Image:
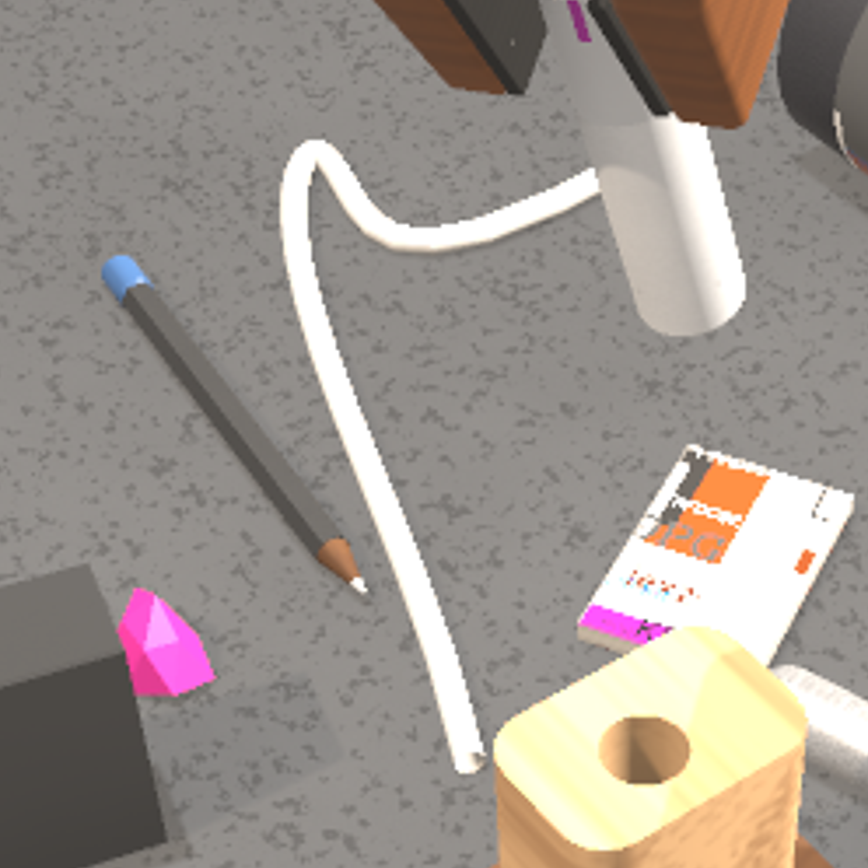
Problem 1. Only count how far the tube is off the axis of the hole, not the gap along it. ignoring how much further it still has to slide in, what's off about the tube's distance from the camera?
it's too close
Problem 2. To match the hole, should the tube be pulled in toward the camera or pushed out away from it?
Pushed out
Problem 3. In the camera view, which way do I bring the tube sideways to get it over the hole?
To the left
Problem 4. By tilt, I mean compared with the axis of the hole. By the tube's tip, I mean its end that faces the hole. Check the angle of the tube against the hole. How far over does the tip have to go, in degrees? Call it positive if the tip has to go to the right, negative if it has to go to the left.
-13°
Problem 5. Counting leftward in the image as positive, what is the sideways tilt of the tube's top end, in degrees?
13°
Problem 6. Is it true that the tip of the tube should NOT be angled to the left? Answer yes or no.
no
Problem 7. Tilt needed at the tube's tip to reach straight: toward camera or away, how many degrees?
Toward, 7°
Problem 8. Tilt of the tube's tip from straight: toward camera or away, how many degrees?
Away, 7°
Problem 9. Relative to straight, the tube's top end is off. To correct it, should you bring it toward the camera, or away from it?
away
